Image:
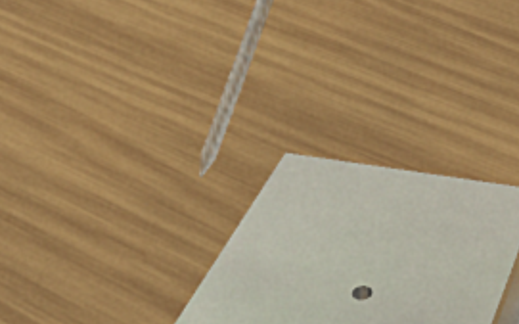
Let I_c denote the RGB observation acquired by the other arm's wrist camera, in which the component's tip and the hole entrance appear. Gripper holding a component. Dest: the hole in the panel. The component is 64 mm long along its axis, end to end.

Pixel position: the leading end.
(200, 176)
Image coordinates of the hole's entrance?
(362, 292)
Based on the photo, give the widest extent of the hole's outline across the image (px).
21 px
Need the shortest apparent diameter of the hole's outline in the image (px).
14 px
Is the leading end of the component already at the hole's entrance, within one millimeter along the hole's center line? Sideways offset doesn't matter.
No
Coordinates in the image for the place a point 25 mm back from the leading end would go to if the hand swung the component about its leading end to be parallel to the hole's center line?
(167, 25)
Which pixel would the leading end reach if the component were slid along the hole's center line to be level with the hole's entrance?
(211, 226)
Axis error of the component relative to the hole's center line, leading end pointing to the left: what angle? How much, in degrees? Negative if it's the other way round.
28
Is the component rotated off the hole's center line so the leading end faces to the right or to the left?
Left
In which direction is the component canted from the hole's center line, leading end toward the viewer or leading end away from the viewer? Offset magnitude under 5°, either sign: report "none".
Toward
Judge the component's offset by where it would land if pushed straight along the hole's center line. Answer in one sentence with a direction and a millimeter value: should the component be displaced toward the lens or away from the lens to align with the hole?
It should be displaced 20.2 mm toward the lens.
